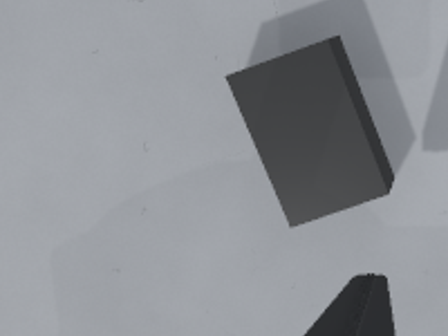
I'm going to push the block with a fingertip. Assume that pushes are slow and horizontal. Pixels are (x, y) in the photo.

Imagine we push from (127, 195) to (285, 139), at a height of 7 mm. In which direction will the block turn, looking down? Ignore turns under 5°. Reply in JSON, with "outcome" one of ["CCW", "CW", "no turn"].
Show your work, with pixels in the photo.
In the photo, it goes mostly right.
The center of mass is at (315, 129).
The push's line passes through the center of mass.
Pushing right, through the center of mass, slides it with almost no turn.
Answer: {"outcome": "no turn"}
